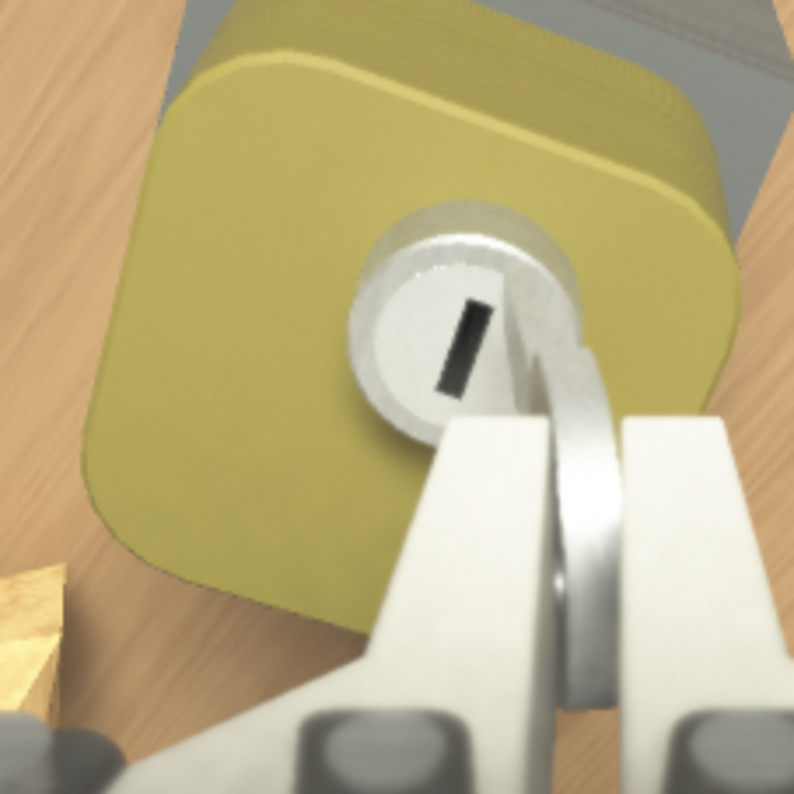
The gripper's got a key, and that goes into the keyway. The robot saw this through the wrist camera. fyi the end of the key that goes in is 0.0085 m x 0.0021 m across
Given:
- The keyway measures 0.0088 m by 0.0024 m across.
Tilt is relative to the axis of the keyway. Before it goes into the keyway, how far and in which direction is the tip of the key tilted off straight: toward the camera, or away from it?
3° away from the camera
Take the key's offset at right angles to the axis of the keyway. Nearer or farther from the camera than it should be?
nearer
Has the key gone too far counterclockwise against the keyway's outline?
Yes
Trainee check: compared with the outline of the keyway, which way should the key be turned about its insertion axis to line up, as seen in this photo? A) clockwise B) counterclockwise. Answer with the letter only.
A
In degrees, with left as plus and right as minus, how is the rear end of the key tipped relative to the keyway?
-7°
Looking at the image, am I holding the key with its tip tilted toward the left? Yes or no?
Yes
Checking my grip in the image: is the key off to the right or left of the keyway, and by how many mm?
Right, 4 mm
